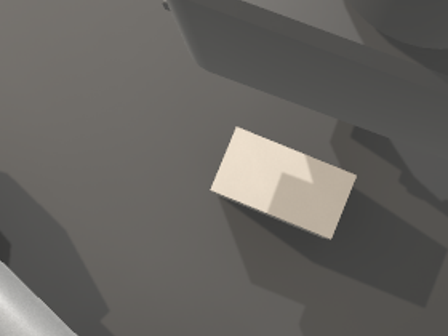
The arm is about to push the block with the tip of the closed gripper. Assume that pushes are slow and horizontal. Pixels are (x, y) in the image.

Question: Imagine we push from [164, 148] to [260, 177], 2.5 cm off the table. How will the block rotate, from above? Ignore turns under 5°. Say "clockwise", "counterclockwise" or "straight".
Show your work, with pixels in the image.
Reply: In the image, it goes mostly right.
The center of mass is at [282, 185].
The push's line passes through the center of mass.
Pushing right, through the center of mass, slides it with almost no turn.
Answer: straight
